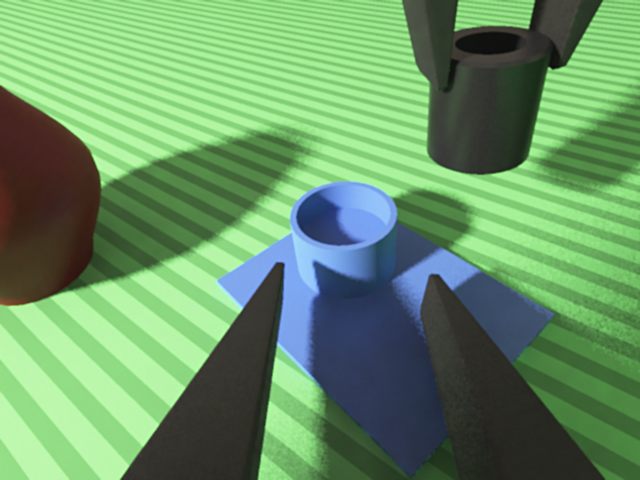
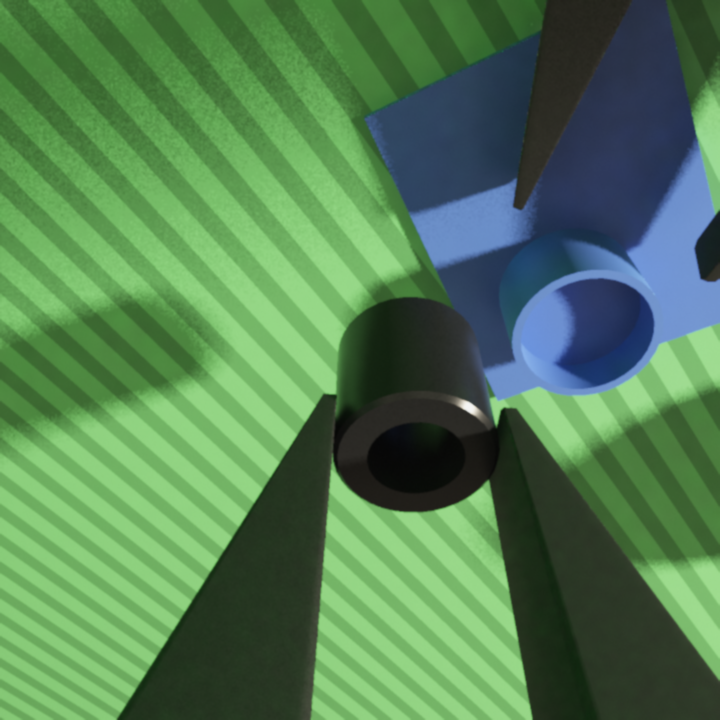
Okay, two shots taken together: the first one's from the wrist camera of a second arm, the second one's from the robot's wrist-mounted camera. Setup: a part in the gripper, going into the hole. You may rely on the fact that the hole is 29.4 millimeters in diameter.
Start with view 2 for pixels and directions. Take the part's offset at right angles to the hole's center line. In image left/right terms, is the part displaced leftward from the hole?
Yes
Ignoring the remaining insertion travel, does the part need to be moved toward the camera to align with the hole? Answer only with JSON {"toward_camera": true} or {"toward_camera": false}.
{"toward_camera": false}
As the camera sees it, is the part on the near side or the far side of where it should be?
the near side
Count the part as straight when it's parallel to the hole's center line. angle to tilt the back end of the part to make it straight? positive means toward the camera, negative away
+2.8°
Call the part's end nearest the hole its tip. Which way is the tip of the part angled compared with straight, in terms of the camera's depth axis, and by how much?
Toward the camera, 2.8°
